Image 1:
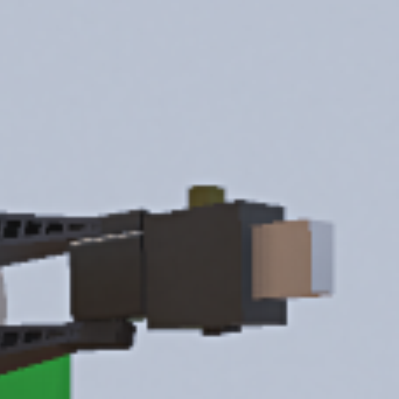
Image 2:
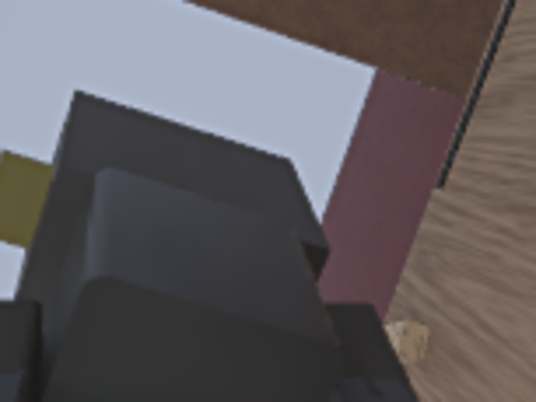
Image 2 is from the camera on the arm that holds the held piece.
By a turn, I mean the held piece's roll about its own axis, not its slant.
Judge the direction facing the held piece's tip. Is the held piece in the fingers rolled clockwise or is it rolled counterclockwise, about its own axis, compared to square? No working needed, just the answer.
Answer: counterclockwise
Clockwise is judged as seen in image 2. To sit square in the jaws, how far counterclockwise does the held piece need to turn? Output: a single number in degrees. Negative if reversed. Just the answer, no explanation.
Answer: 18
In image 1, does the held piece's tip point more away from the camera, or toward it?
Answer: toward
